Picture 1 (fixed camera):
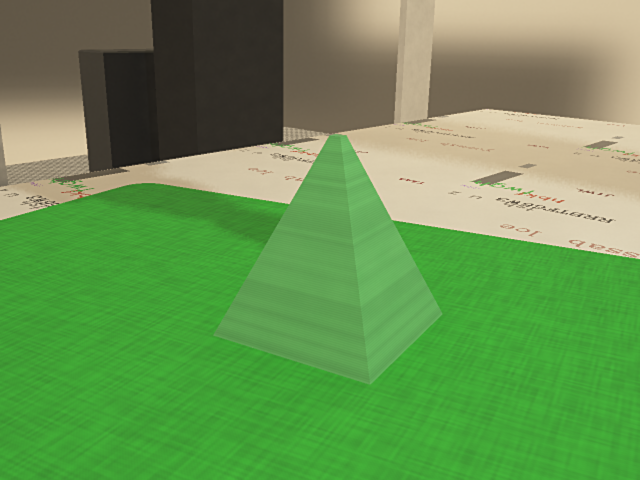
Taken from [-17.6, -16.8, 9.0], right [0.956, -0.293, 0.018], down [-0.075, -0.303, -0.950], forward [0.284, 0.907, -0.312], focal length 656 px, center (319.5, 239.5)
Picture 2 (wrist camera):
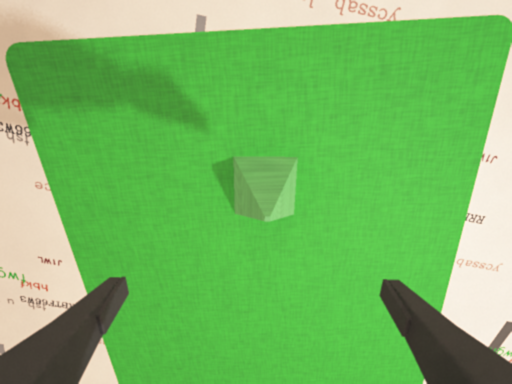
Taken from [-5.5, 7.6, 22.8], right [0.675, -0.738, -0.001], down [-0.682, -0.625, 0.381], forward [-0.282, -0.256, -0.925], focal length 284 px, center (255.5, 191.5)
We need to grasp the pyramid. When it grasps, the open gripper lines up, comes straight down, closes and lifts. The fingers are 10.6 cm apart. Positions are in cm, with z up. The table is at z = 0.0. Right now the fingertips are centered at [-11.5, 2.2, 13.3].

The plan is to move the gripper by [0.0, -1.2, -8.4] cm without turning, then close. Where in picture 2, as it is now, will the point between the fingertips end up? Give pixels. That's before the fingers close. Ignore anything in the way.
[267, 213]

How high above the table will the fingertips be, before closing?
4.9 cm

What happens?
It's held firmly, and lifts cleanly.

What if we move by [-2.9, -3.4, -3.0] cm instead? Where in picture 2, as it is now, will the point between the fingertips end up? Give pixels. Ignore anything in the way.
[265, 311]

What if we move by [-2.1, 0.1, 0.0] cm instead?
[220, 312]

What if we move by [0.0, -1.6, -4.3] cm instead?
[275, 249]

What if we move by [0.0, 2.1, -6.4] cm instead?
[229, 194]
